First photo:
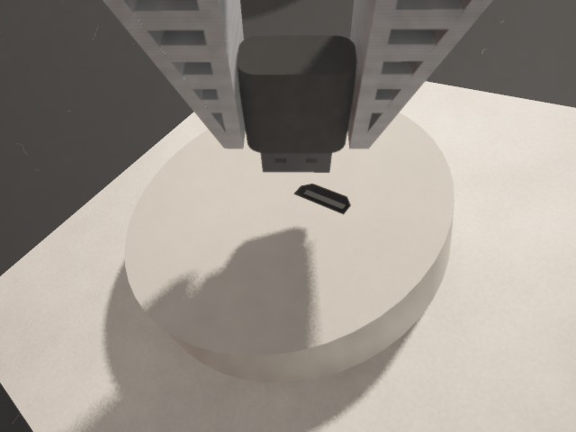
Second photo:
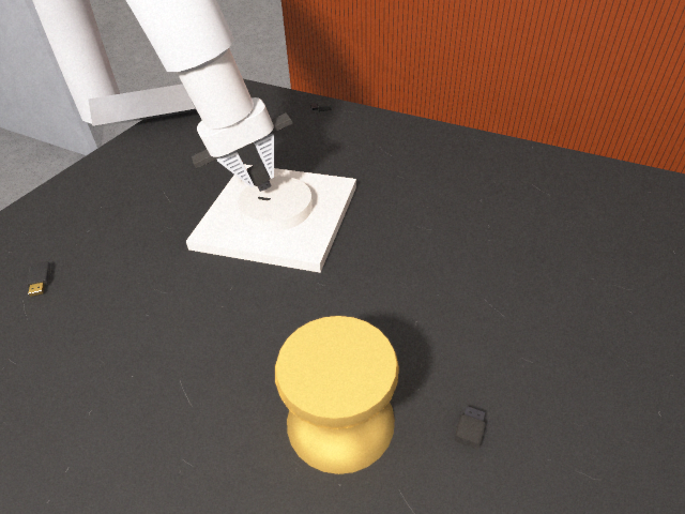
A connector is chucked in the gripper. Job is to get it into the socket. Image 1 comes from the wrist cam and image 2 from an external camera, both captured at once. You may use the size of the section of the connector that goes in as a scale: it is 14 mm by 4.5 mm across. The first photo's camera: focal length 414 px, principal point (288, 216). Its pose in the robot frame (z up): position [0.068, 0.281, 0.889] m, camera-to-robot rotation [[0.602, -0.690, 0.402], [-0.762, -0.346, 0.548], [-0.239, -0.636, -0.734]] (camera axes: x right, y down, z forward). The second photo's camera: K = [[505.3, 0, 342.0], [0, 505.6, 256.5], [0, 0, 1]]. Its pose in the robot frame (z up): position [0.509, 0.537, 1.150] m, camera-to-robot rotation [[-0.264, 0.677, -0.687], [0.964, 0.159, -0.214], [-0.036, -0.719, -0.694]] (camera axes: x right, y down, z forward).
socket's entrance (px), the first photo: (323, 196)
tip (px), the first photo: (296, 164)
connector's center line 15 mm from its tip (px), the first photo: (296, 113)
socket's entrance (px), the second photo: (264, 198)
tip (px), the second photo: (265, 188)
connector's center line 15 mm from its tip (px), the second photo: (259, 176)
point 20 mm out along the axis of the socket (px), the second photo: (261, 183)
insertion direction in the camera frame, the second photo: [0.04, 0.72, 0.69]
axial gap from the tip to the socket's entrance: 11.8 mm
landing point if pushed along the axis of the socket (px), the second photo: (267, 197)
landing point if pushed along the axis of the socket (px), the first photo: (307, 201)

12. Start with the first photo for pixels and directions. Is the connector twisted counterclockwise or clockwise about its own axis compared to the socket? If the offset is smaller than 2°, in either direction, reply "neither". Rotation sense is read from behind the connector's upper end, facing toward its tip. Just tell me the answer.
counterclockwise

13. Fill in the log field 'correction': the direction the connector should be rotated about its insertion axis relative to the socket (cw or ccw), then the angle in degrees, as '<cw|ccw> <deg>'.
cw 36

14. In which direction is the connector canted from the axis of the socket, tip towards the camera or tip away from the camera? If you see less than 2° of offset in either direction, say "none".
away
